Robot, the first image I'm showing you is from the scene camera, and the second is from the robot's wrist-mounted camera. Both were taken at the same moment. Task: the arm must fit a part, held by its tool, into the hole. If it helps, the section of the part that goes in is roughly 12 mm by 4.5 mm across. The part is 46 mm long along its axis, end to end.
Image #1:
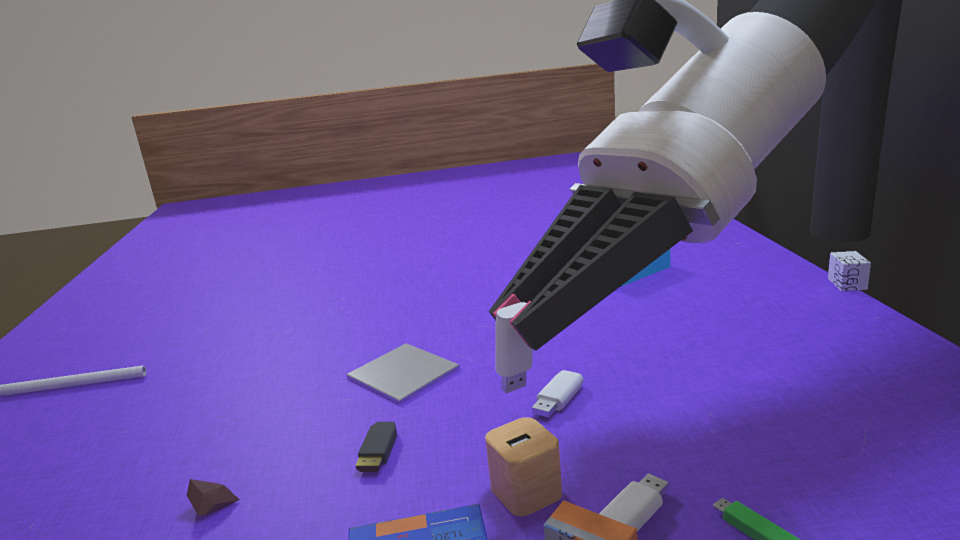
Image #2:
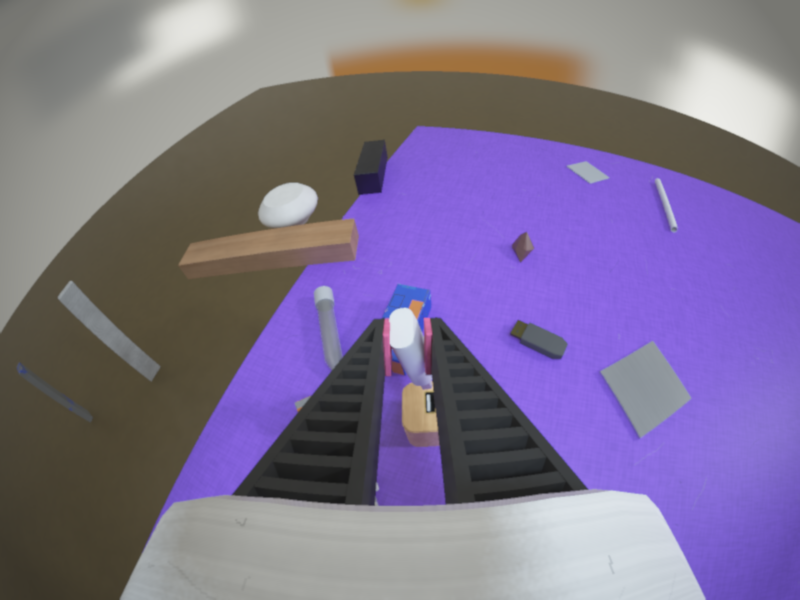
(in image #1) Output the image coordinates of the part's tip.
(513, 387)
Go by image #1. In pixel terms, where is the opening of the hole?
(518, 439)
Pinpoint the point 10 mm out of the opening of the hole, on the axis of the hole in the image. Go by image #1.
(517, 423)
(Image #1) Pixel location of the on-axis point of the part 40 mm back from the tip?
(514, 320)
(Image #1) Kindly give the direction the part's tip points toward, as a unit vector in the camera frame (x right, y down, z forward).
[0.01, 0.88, 0.48]
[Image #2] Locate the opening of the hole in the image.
(430, 402)
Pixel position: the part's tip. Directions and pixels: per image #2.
(426, 378)
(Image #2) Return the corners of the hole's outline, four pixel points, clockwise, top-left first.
(425, 392), (434, 391), (435, 412), (425, 413)
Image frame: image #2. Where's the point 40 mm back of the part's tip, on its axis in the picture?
(405, 335)
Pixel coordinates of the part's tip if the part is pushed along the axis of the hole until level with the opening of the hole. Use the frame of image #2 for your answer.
(429, 401)
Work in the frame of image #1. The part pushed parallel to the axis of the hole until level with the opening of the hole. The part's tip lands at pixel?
(518, 440)
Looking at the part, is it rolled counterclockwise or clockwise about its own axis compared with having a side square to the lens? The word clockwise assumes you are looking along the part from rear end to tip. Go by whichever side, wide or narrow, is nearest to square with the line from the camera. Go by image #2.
Clockwise
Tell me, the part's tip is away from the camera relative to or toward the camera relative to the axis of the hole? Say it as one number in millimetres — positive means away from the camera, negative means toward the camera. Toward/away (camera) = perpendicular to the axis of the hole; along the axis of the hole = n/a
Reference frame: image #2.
0.2
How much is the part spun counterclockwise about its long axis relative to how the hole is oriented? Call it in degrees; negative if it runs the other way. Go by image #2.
0
